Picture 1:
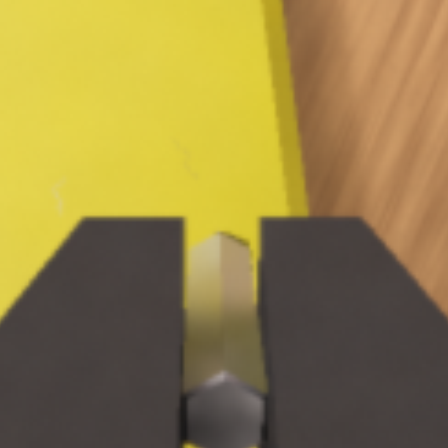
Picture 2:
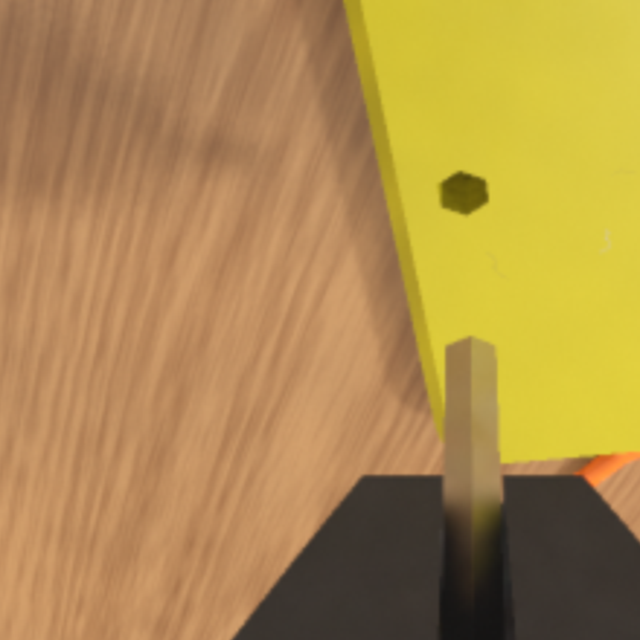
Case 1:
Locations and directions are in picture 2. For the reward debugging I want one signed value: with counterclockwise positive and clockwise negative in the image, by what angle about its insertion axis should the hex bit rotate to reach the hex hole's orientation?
8°
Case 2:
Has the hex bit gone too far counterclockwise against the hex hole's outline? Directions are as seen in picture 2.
No
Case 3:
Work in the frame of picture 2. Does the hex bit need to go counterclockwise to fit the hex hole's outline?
Yes
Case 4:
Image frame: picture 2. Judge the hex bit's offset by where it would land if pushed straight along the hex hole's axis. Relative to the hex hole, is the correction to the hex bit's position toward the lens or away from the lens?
Toward the lens
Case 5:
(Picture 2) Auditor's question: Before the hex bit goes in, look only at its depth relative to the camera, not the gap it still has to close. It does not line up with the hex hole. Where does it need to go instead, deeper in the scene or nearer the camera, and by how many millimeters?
Nearer the camera, 4.7 mm
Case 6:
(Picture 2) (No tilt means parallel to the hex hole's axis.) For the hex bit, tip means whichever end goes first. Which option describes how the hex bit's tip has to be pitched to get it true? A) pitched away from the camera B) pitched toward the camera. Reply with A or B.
A
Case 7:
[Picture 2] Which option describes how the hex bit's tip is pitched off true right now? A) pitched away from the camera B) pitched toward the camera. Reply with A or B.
B
